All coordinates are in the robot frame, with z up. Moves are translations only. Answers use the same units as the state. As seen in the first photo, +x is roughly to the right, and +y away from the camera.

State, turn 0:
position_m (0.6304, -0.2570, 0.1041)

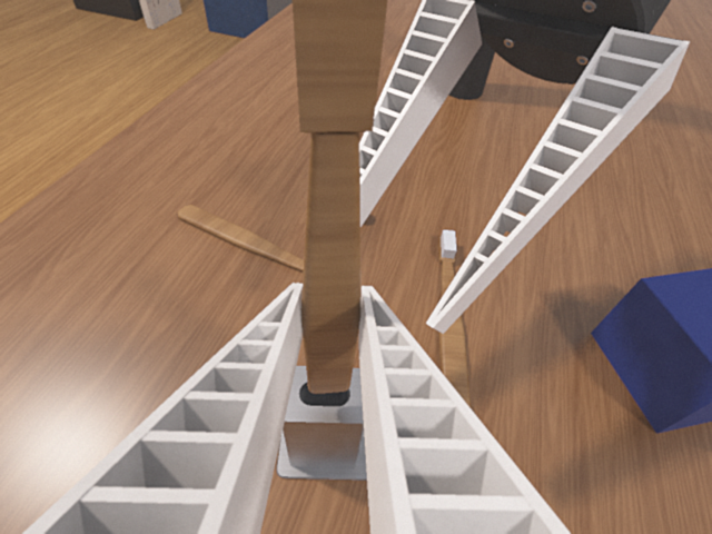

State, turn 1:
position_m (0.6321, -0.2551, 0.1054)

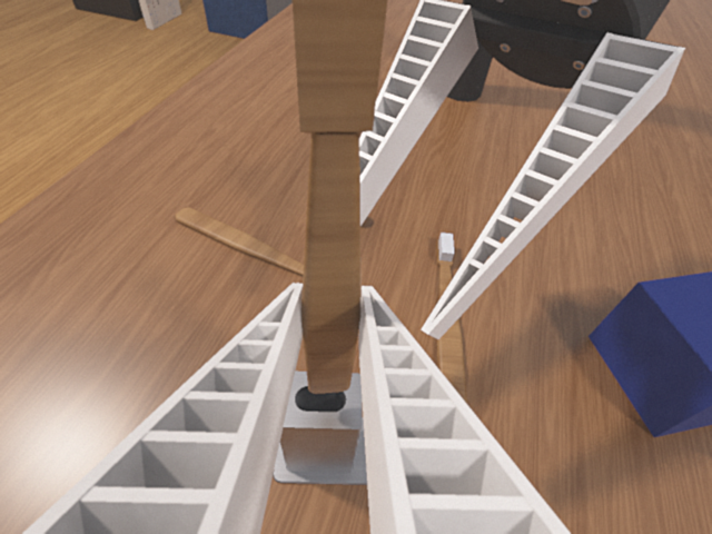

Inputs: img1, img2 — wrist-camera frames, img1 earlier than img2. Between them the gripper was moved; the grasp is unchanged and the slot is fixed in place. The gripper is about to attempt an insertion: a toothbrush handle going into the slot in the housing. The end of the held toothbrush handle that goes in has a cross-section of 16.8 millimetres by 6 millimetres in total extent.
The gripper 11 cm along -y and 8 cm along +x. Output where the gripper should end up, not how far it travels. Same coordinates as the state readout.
(0.7121, -0.3651, 0.1054)

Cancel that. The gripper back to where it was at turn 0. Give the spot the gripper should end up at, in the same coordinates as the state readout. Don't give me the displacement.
(0.6304, -0.2570, 0.1041)
